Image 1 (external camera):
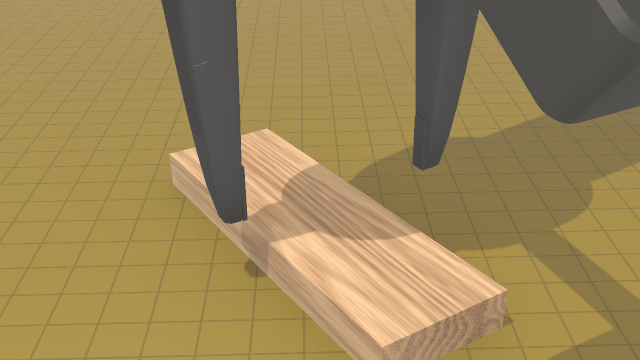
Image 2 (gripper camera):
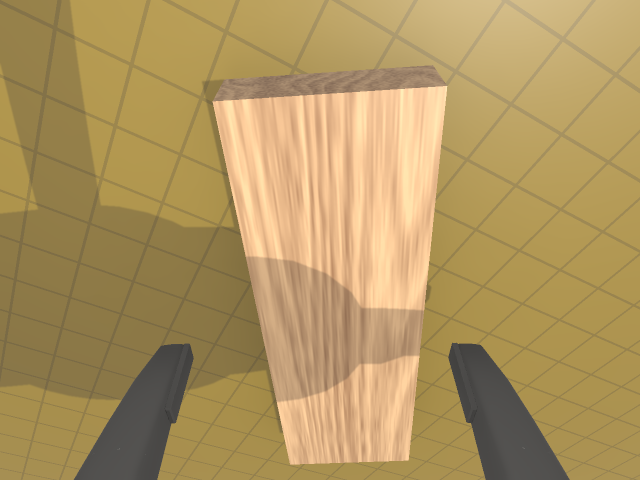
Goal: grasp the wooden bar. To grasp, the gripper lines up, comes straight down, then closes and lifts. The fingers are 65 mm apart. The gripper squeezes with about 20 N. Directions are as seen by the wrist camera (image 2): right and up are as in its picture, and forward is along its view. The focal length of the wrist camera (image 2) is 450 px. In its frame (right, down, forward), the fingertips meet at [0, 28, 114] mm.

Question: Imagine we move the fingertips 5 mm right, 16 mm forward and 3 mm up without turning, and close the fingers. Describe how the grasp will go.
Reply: It's held firmly, and lifts cleanly.

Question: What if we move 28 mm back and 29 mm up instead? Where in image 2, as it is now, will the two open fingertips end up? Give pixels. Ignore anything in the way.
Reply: [150, 234] and [492, 233]
